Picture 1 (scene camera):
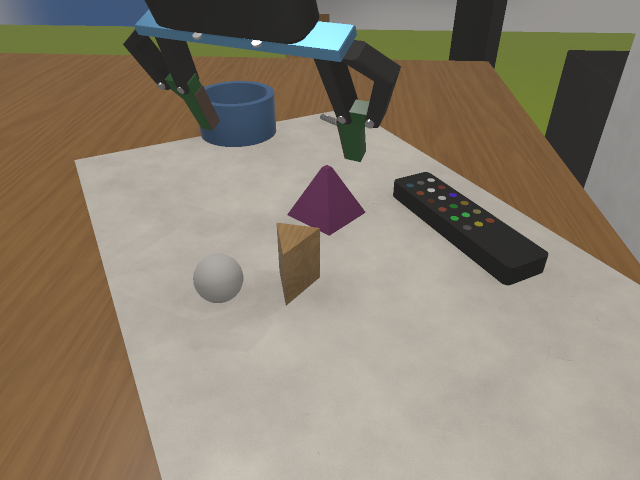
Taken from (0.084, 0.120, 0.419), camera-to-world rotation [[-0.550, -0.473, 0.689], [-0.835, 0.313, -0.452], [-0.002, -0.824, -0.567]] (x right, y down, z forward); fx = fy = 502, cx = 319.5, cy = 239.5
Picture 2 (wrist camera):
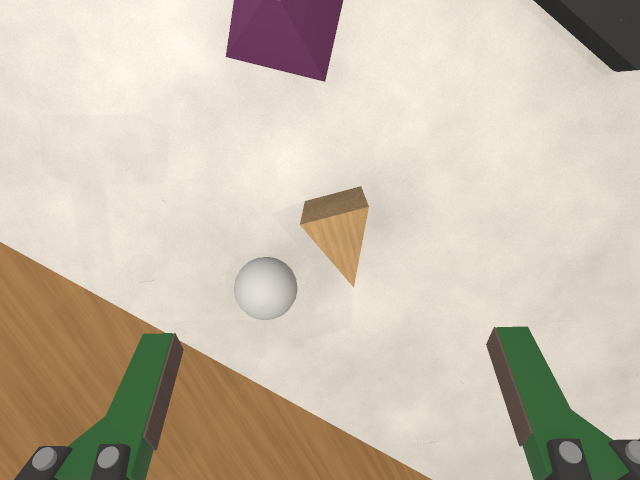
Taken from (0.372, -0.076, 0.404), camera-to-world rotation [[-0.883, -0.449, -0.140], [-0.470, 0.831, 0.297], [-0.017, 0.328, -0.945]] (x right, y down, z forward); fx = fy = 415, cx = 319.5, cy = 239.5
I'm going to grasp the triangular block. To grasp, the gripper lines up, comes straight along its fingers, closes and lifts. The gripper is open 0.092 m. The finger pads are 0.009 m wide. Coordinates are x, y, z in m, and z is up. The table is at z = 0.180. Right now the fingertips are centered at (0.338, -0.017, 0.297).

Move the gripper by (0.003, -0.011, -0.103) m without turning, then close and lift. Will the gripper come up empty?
No

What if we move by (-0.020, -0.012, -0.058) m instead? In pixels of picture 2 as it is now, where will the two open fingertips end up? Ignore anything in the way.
(279, 264) and (495, 259)

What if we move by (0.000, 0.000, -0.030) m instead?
(208, 295) and (458, 290)
